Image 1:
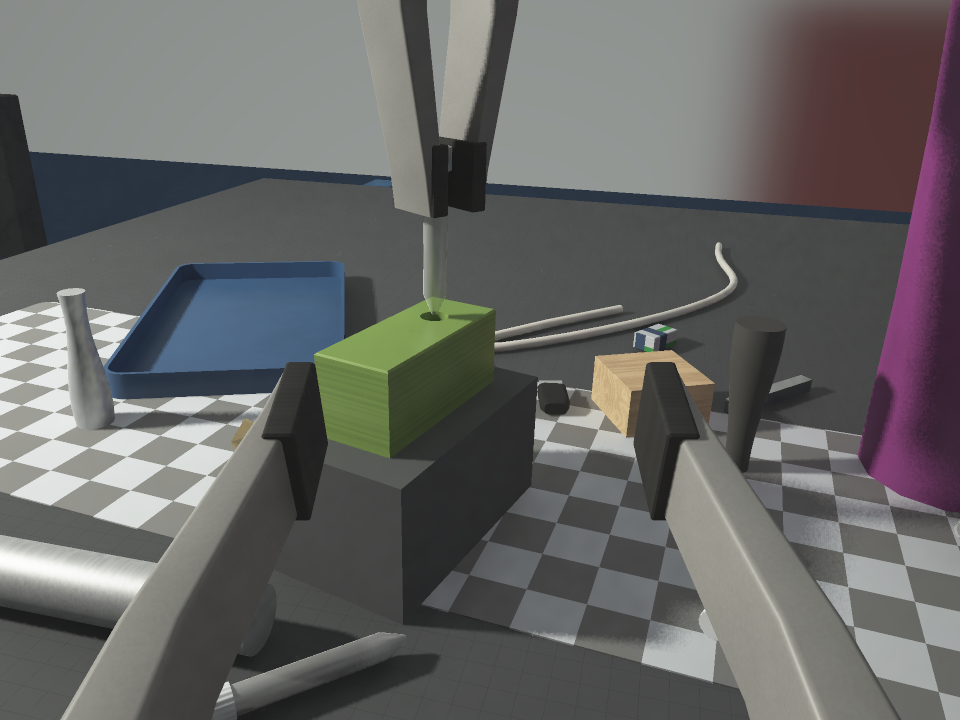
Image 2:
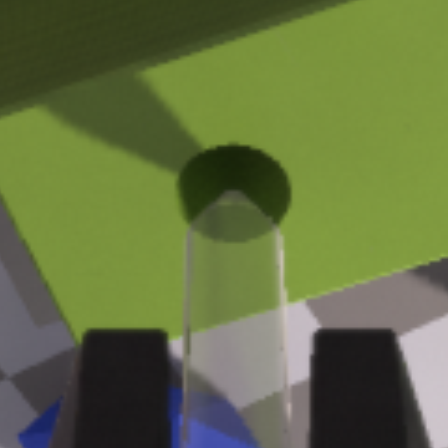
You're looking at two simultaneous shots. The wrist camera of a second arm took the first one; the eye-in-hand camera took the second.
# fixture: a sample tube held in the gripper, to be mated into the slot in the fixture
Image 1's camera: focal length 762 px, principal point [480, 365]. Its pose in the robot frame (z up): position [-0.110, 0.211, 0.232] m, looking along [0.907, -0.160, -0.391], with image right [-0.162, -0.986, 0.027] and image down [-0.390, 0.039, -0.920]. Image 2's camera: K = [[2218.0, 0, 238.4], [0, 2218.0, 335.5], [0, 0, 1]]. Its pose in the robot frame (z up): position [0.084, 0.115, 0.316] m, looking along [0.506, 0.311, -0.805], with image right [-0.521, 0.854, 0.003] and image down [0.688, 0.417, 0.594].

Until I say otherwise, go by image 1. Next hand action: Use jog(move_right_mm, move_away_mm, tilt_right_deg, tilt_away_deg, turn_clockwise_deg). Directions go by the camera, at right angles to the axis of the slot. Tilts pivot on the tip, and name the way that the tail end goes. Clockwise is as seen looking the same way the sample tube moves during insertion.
jog(-0.1, 0.1, 0, 1, 0)
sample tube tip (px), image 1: [434, 313]
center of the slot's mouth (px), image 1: [434, 316]
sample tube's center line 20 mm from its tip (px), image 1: [435, 267]
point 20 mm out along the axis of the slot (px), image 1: [434, 269]
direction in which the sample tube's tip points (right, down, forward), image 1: [-0.04, 0.91, 0.41]
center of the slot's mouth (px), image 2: [233, 194]
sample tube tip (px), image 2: [233, 199]
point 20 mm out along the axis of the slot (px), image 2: [233, 309]
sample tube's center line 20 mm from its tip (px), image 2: [234, 311]
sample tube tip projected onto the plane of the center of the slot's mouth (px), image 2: [233, 193]
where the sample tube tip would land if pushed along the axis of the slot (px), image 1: [434, 316]
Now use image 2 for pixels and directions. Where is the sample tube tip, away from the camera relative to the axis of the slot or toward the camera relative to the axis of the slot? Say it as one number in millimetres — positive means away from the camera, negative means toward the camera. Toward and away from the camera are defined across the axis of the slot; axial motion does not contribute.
-0.1
